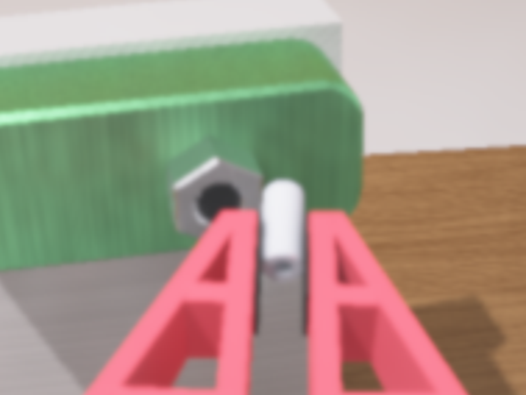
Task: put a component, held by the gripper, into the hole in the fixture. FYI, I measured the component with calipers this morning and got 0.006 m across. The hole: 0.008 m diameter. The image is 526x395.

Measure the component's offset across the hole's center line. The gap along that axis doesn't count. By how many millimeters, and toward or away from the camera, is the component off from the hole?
4 mm toward the camera.
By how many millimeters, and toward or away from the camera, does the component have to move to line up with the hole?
4 mm away from the camera.
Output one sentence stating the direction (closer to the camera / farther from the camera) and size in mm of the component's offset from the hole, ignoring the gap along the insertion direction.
The component is 4 mm closer to the camera.
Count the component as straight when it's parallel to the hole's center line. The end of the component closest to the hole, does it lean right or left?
It leans right.
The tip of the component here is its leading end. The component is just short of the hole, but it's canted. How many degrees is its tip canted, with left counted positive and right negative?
-17°
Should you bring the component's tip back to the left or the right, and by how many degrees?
The left, 17°
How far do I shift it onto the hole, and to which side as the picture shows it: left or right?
10 mm to the left
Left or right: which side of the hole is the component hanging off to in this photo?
right
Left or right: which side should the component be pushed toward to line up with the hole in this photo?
left
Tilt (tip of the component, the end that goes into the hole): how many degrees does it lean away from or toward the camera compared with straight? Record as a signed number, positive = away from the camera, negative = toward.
-7°
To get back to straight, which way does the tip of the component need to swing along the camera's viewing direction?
Away from the camera
